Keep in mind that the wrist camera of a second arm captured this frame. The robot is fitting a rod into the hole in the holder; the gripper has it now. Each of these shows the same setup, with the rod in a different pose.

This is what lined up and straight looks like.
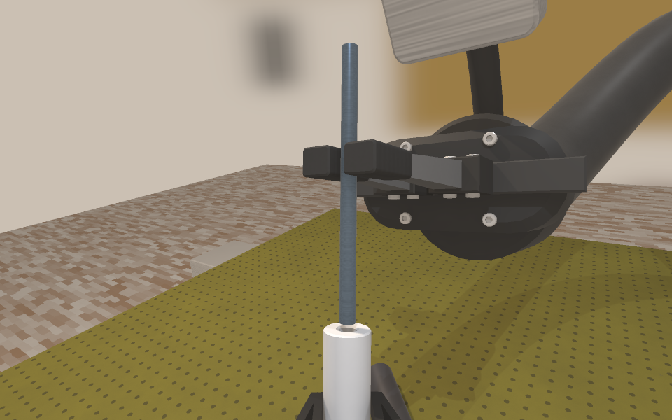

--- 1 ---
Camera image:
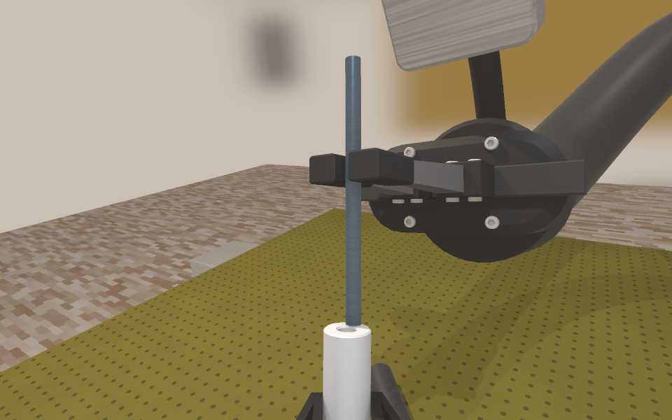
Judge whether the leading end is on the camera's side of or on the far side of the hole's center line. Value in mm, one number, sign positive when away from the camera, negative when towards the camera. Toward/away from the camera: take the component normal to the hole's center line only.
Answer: +3.8
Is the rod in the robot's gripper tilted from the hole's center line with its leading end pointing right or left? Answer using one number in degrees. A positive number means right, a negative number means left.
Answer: +1
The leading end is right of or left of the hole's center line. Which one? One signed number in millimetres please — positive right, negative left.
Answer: +1.6
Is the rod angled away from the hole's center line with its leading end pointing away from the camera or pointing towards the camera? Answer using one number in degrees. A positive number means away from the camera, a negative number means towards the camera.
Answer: 0
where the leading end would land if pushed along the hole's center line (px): (353, 324)
